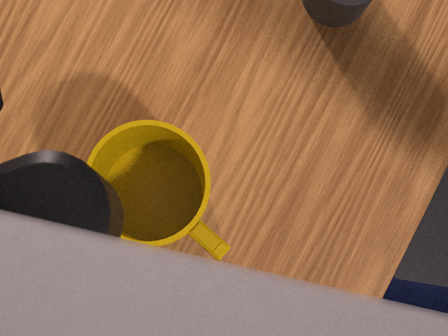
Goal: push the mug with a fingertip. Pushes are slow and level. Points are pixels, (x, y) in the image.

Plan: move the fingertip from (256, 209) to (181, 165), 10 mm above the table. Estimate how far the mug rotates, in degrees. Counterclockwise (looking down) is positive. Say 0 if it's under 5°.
40
